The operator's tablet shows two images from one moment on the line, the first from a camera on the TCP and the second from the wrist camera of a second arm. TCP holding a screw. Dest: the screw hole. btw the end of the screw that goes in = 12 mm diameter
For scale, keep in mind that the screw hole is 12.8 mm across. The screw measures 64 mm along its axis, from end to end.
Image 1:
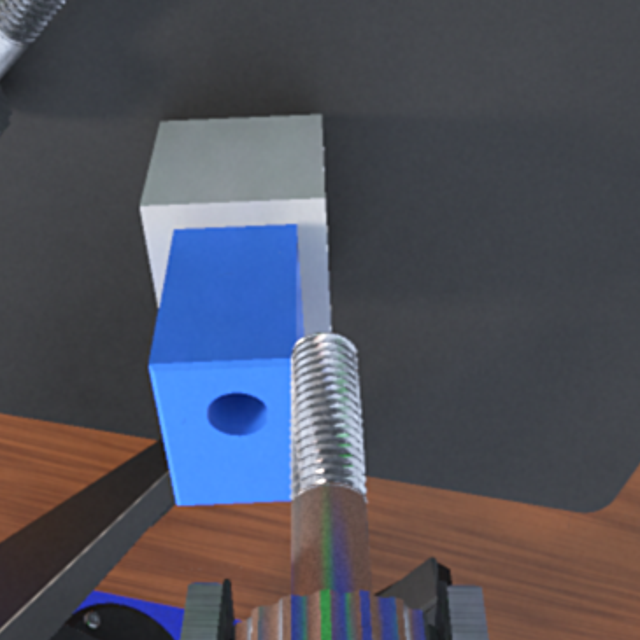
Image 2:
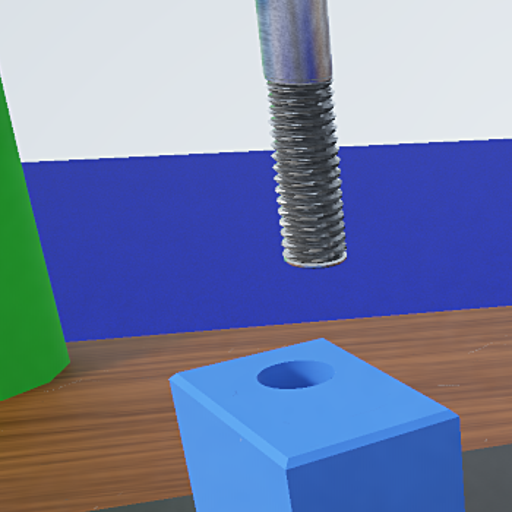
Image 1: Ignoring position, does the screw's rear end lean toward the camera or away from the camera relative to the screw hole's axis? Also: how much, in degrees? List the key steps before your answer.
If it were straight, the screw would be seen about 44° from end-on
It's seen about 47° from end-on
Its rear end leans 47 - 44 = 3° away from the camera, so its tip points toward the camera
So: Away, 3 deg
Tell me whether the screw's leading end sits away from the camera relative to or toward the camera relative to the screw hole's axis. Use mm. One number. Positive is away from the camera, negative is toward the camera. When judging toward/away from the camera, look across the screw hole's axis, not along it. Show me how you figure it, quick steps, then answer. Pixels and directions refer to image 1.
Image 1: tip at (323, 352), screw hole at (237, 414)
Image 2: tip at (315, 258), screw hole at (296, 374)
Let g be the gap along the axis, d the offset away from image 1's camera, and s the offset to the right in image 1
s ≈ 16.1 mm
In image 1 it looks -11.6 mm out along the axis: 0.73 g + 0.68 d - 0.04 s = -11.6
In image 2 it looks 20.7 mm out along the axis: 0.93 g - 0.34 d + 0.11 s = 20.7
Solving: g = 10.4 mm, d = -27.3 mm
So: -27.3
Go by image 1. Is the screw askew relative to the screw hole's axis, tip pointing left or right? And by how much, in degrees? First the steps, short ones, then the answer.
Tip at (323, 352)
50 mm back along its center line: (332, 619)
If it were straight, that would be at (331, 606)
The difference has a component of 2.0 px right
At about 7.26 px/mm, that's 2.0 / 7.26 = 0.3 mm
Its rear end leans asin(0.3 / 50) = 0° that way
So: 0 deg
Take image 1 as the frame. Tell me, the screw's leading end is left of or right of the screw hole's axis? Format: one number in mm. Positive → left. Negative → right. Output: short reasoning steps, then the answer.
Tip at (323, 352), screw hole at (237, 414)
Gap along the axis ≈ 10.3 mm
Pushed straight in, it lands at (322, 315)
Its miss has a component of 82.1 px right
Scale that way ≈ 5.09 px/mm
Offset = 82.1 / 5.09 = 16.1 mm
So: -16.1
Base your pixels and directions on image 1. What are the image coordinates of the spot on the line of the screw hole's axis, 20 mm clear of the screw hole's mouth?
(232, 494)
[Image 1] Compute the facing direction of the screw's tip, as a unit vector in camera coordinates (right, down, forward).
[-0.03, -0.63, 0.78]
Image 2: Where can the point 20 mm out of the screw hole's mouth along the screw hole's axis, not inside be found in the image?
(279, 253)
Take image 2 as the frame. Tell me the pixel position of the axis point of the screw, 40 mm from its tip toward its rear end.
(293, 21)
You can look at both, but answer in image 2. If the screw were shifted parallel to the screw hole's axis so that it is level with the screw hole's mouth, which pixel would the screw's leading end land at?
(322, 312)
